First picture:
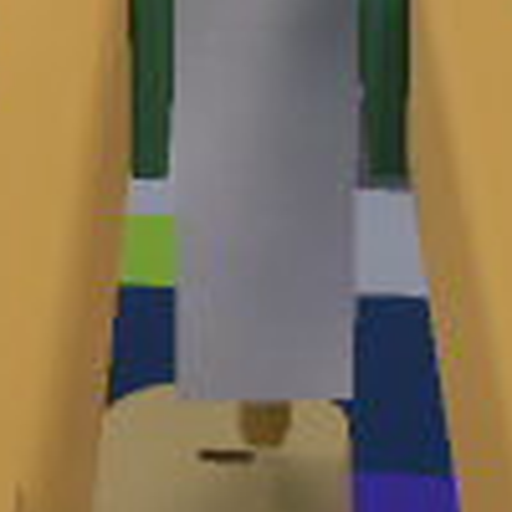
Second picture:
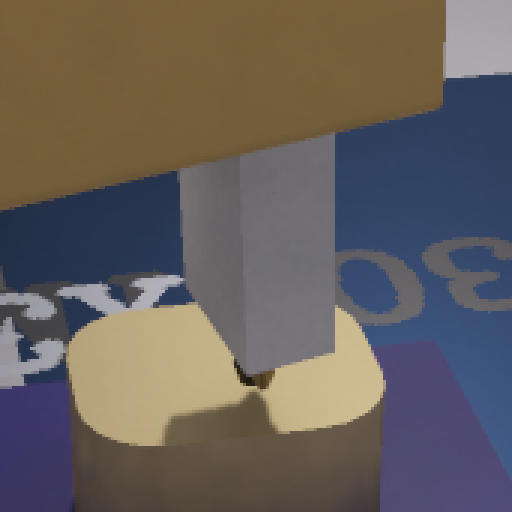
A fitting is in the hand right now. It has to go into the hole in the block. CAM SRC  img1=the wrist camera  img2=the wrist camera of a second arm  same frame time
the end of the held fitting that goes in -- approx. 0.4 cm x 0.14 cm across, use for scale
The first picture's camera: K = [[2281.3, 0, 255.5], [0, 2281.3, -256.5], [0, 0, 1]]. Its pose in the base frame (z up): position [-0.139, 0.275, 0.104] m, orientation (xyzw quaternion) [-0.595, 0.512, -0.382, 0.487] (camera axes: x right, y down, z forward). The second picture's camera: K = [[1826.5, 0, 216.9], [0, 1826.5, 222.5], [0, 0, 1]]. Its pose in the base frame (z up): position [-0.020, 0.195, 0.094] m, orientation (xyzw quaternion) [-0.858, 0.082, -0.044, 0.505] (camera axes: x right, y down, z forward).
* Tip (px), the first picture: (264, 444)
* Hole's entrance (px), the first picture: (225, 456)
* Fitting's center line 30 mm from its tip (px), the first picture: (266, 53)
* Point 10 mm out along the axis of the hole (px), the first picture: (219, 327)
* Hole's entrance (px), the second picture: (246, 371)
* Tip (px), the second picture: (259, 381)
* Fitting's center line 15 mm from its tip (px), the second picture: (254, 208)
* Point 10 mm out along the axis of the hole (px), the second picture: (246, 255)
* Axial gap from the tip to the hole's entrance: 0.9 mm
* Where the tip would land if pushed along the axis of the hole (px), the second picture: (259, 390)
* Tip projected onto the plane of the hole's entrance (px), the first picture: (265, 455)

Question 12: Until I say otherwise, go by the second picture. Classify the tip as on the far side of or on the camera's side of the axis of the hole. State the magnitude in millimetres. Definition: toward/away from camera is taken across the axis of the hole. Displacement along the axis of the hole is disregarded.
Camera's side, 2.6 mm

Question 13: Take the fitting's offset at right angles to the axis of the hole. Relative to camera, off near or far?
Near

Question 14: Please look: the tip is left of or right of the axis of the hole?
Right

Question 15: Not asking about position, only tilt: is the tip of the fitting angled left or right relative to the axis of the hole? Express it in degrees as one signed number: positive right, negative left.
2

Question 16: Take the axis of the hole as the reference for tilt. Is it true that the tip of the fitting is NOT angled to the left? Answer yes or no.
yes
